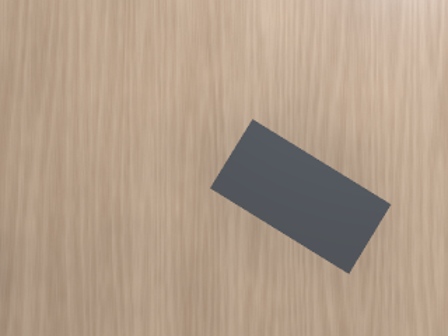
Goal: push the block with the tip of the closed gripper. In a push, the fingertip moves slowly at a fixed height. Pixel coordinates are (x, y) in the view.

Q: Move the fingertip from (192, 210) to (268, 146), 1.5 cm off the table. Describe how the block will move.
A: It slides, and turns clockwise by about 40° (seen from above).
